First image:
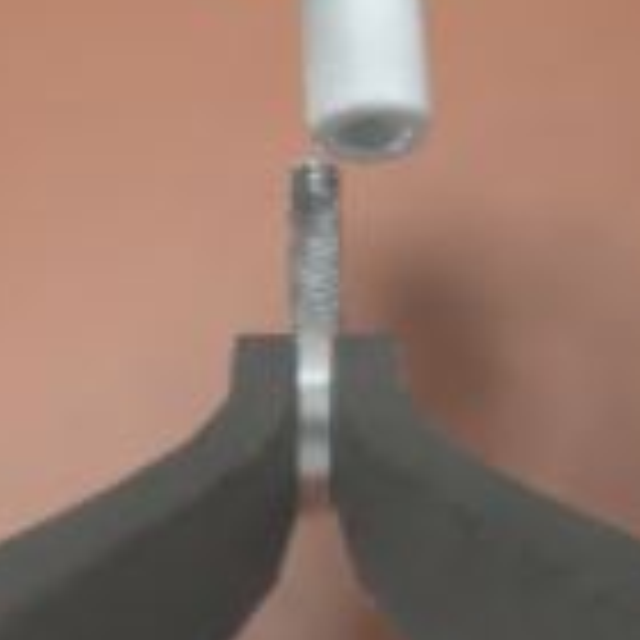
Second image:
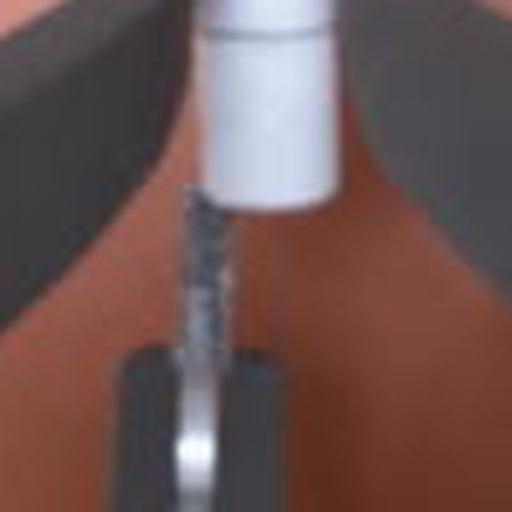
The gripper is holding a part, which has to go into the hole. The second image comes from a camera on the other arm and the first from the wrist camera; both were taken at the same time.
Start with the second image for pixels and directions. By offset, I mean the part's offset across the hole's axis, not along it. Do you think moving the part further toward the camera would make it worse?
No

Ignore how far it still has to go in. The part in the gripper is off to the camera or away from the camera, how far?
Away from the camera, 4.6 mm.

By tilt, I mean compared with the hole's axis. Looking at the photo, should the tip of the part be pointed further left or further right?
It should be pointed further left.

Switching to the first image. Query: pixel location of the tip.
(314, 170)

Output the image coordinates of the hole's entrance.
(371, 135)

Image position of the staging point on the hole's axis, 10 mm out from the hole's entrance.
(380, 256)

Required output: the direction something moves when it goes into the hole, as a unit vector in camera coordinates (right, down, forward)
[-0.07, -0.91, 0.41]

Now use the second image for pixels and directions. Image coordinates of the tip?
(209, 178)

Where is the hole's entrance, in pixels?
(269, 191)

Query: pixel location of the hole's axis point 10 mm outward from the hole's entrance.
(270, 332)

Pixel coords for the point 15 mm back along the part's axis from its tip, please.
(201, 381)

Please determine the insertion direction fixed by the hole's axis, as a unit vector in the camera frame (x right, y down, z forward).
[-0.01, -0.99, -0.14]

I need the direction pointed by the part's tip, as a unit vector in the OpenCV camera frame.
[0.04, -0.99, -0.15]

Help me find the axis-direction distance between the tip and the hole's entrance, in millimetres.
0.2

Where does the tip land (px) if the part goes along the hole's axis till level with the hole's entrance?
(209, 175)

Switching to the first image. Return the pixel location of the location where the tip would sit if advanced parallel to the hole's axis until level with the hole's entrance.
(314, 168)
